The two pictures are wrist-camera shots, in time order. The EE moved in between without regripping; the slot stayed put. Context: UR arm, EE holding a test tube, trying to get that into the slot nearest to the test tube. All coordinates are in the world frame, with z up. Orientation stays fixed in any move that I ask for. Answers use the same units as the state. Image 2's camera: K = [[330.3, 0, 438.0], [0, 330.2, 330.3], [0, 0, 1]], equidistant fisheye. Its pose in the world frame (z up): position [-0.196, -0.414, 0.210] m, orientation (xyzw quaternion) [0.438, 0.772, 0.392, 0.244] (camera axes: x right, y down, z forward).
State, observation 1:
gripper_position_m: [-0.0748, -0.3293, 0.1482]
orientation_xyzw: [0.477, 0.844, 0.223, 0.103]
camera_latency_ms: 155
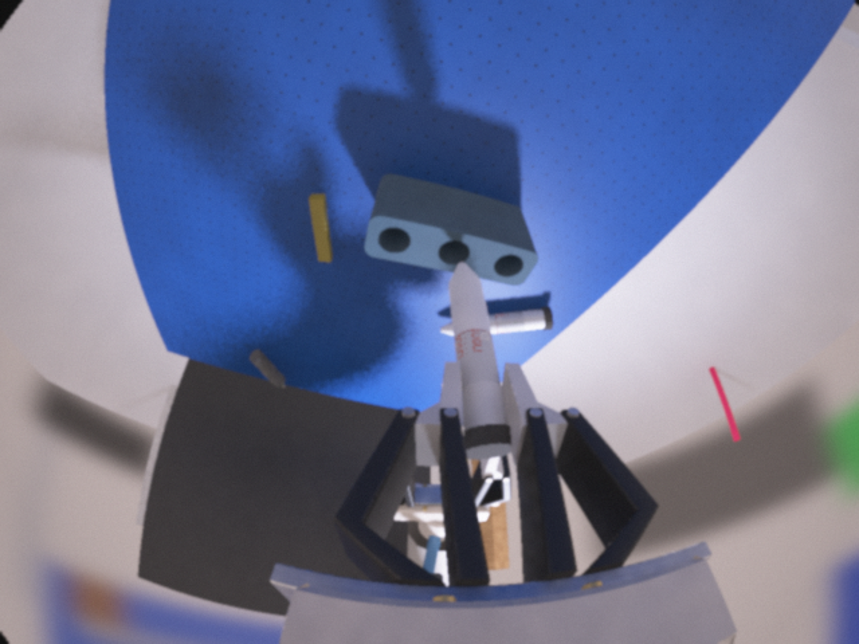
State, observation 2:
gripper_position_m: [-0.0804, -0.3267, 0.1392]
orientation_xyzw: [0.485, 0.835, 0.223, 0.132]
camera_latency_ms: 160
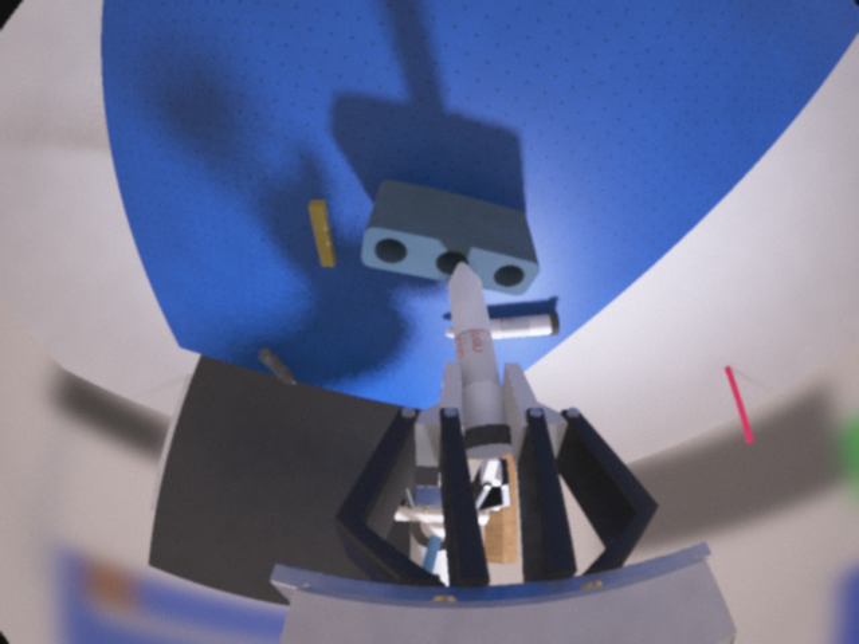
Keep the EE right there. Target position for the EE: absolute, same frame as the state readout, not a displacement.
[-0.0804, -0.3267, 0.1392]
